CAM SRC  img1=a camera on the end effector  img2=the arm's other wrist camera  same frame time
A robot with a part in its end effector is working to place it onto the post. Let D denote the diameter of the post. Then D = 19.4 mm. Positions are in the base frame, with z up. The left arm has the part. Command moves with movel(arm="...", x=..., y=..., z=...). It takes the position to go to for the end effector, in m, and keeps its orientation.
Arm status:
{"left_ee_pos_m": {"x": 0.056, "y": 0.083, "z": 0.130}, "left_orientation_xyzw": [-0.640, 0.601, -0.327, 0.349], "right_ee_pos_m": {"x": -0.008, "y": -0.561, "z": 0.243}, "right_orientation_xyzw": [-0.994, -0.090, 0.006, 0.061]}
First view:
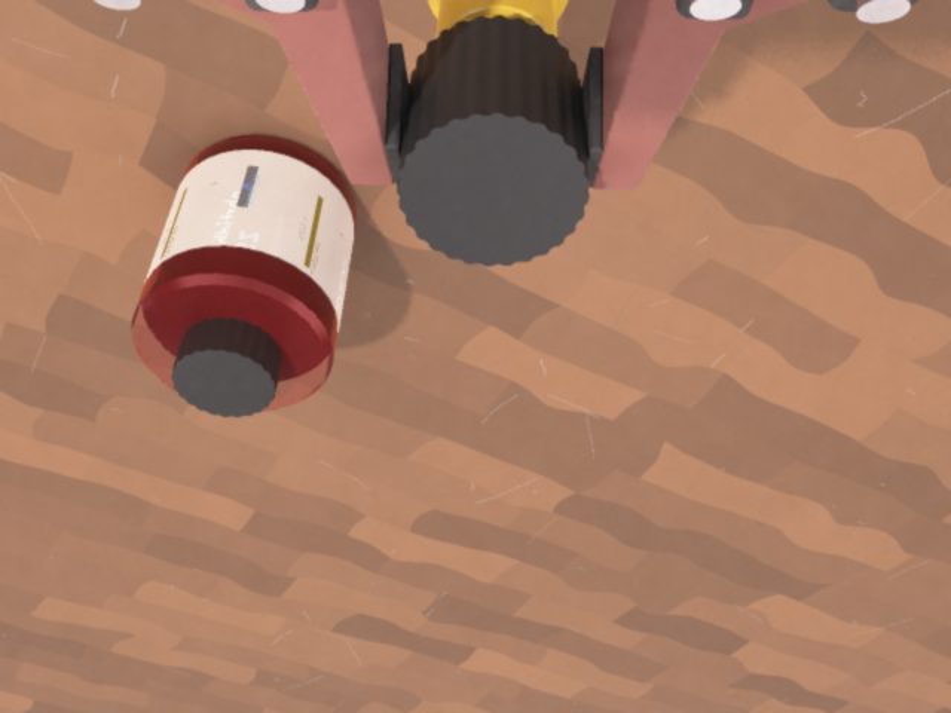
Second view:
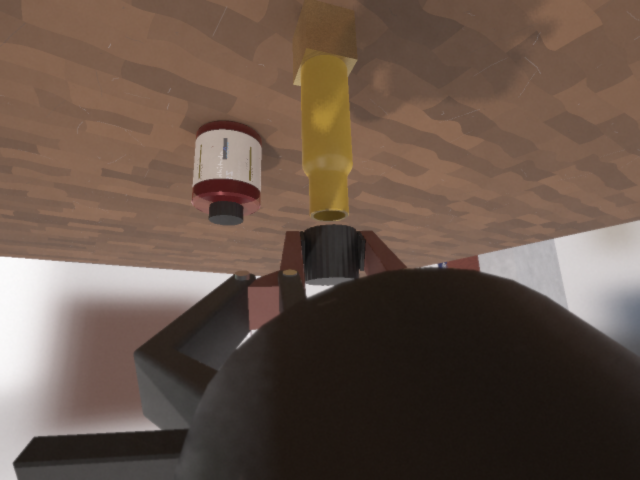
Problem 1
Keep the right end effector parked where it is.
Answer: movel(arm="right", x=-0.008, y=-0.561, z=0.243)
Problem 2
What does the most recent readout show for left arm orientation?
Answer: [-0.640, 0.601, -0.327, 0.349]
